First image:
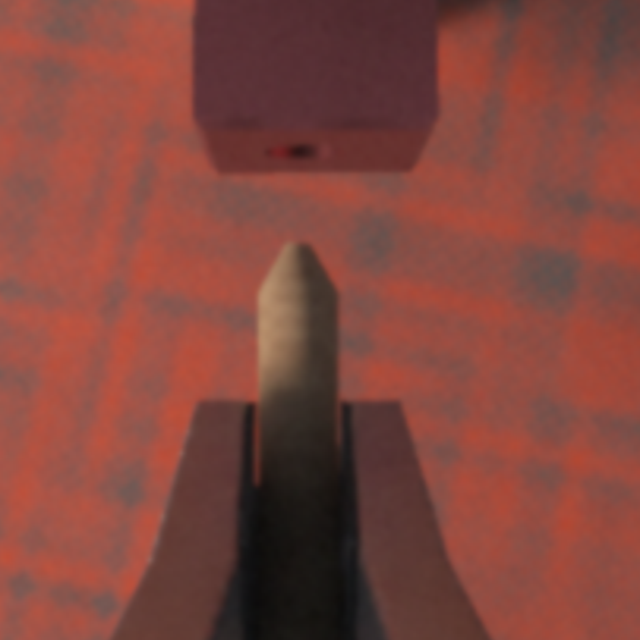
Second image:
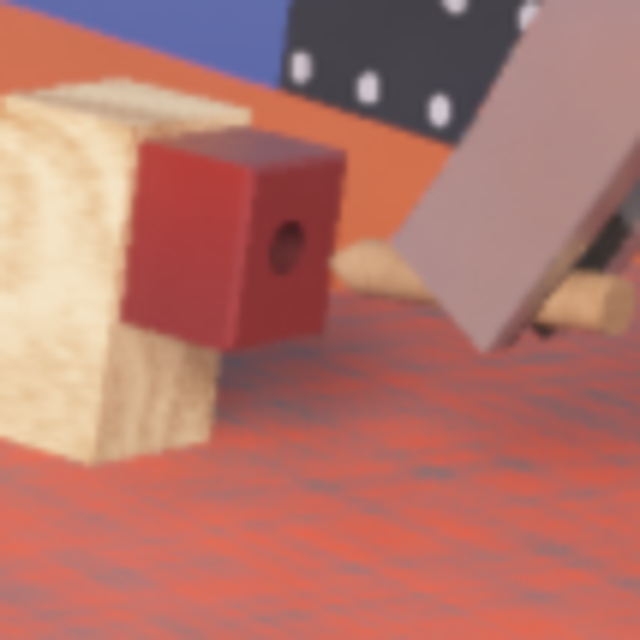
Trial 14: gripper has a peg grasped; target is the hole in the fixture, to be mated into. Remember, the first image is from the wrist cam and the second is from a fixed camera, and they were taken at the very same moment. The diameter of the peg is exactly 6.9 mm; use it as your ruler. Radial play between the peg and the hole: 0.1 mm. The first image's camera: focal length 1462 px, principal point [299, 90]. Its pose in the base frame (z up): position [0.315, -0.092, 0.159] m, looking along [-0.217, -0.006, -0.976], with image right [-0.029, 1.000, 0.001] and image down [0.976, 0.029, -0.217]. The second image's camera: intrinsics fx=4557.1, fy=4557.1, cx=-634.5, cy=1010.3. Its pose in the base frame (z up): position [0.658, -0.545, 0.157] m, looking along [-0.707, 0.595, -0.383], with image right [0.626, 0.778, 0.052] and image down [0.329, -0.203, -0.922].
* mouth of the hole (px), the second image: [287, 247]
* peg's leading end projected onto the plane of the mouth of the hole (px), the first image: [298, 152]
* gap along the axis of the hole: 8 mm
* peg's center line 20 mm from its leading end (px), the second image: [469, 283]
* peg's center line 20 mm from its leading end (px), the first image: [298, 479]
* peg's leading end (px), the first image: [298, 245]
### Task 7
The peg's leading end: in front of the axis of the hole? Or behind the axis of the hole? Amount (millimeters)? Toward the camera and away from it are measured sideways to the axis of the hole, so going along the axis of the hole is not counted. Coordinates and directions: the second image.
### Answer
1 mm in front
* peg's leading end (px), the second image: [336, 262]
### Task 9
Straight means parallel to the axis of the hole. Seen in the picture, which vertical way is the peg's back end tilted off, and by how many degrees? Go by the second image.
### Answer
Up, 4.6°
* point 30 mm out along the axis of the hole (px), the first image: [306, 499]
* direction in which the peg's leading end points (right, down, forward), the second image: [-0.65, -0.24, 0.72]
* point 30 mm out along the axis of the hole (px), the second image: [482, 298]
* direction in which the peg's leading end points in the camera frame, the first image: [0.00, -0.95, 0.30]
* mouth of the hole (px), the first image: [304, 152]
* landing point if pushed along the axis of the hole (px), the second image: [284, 248]
